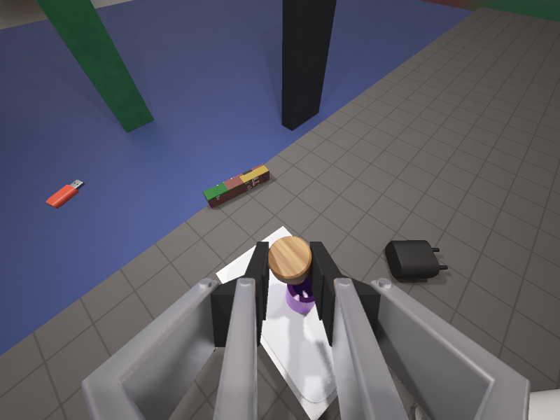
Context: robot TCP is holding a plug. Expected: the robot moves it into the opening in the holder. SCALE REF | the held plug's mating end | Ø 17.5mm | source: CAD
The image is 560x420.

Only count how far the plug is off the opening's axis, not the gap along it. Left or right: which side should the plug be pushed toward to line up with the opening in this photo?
right
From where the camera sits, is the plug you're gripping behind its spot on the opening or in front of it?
Behind
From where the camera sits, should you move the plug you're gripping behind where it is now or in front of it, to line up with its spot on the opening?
In front
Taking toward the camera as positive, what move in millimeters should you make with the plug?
3 mm
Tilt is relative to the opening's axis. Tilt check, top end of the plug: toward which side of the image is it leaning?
Left
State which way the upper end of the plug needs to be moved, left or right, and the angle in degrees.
Right, 9.4 degrees
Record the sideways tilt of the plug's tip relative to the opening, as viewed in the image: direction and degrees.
Right, 9.4°
